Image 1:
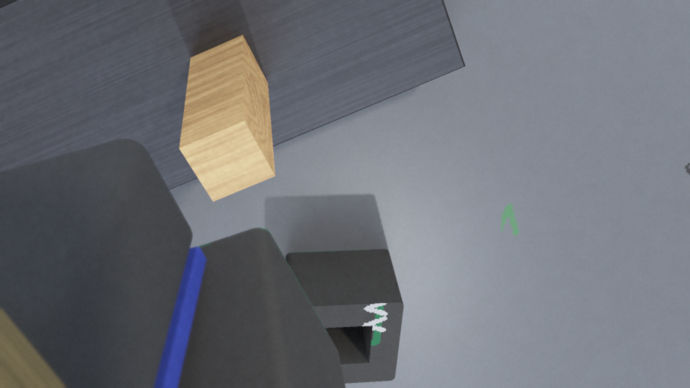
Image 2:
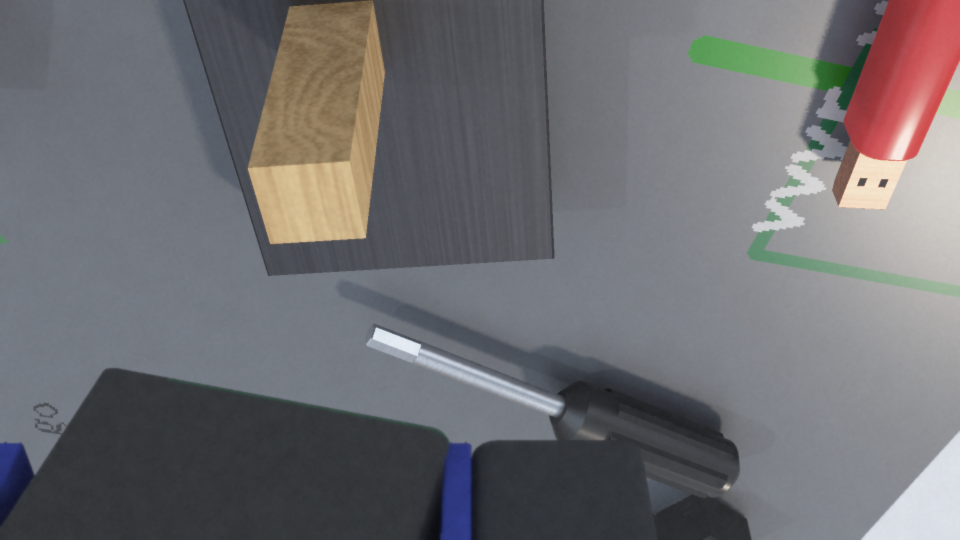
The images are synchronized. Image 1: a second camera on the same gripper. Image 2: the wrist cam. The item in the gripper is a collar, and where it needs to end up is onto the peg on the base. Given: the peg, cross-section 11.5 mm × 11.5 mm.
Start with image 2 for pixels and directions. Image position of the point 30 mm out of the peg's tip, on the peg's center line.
(271, 409)

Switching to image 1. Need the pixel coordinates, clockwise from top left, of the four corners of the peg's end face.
(179, 148), (244, 120), (275, 175), (213, 201)

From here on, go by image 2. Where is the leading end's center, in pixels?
(293, 500)

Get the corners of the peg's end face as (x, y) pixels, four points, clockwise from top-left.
(247, 168), (349, 161), (365, 238), (270, 244)

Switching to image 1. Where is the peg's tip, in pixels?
(228, 162)

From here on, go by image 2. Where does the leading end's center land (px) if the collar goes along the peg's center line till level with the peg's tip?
(340, 187)

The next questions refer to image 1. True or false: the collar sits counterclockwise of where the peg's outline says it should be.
False.

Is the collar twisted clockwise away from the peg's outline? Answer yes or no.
Yes

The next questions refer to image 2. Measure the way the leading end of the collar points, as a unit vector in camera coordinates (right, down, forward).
[0.23, -0.67, 0.70]

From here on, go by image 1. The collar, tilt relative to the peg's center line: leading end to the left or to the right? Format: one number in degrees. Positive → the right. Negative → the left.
-6

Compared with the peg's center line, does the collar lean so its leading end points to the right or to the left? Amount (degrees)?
6° left

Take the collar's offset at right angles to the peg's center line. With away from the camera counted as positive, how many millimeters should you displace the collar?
2.5 mm

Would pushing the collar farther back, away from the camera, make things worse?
No

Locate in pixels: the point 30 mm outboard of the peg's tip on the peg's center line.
(226, 283)

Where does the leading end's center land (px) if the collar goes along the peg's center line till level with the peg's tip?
(204, 148)

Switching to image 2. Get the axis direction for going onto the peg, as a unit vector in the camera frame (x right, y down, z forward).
[0.00, -0.69, 0.72]

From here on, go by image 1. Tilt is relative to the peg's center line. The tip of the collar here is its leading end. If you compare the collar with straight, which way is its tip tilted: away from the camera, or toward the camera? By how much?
Toward the camera, 12 degrees

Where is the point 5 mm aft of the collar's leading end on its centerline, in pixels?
(193, 371)

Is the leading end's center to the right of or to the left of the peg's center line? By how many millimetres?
3.8 mm left

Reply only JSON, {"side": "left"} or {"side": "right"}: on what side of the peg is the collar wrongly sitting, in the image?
{"side": "left"}

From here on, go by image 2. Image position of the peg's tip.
(308, 204)

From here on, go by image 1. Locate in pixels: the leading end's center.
(191, 332)

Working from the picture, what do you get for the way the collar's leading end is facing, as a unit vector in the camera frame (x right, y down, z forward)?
[-0.18, -0.72, 0.67]

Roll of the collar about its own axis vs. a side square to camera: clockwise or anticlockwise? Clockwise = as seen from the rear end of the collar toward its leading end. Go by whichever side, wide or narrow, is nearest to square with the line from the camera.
anticlockwise

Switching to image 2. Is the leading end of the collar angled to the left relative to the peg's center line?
no

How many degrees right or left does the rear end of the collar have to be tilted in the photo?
13° right.
